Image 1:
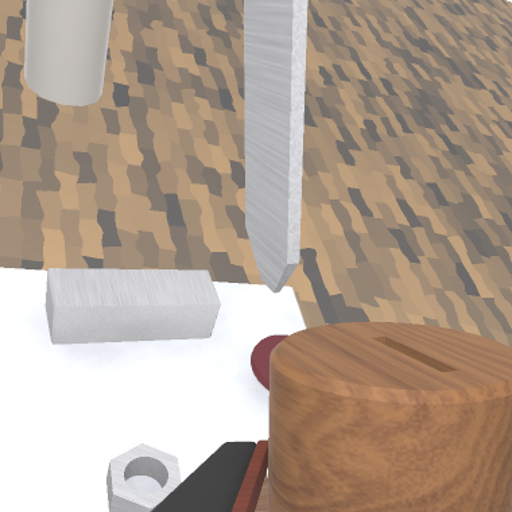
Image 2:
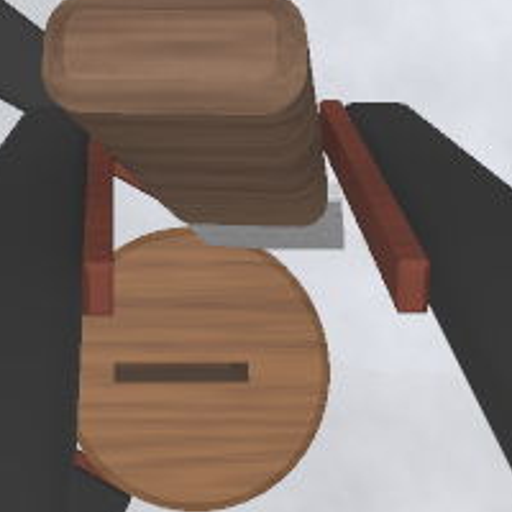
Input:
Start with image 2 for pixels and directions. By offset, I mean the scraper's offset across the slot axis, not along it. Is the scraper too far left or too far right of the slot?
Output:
right
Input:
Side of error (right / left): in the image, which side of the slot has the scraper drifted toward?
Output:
Right
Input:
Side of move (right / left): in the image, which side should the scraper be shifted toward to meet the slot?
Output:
Left
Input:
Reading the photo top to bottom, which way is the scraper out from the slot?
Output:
Toward the top
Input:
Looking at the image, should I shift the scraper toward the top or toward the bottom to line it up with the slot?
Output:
Shift it toward the bottom of the image.
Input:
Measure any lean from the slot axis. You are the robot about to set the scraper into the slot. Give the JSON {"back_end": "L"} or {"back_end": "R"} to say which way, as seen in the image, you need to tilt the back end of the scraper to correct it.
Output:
{"back_end": "R"}
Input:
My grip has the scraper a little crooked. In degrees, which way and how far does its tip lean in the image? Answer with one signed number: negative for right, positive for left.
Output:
-10°
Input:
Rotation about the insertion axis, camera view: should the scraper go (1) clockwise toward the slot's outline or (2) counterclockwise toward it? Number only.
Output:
2
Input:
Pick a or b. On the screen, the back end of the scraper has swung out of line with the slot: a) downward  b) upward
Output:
b
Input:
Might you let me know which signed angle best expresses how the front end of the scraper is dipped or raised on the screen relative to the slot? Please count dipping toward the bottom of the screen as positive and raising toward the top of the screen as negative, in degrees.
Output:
+4°
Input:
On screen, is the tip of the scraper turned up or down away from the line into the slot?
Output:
down
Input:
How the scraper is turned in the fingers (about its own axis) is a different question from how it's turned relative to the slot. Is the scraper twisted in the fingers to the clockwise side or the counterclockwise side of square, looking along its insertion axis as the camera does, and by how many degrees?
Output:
the clockwise side, 3 degrees
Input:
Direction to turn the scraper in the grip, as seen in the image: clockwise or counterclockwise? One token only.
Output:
counterclockwise
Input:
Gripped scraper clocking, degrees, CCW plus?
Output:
-3°
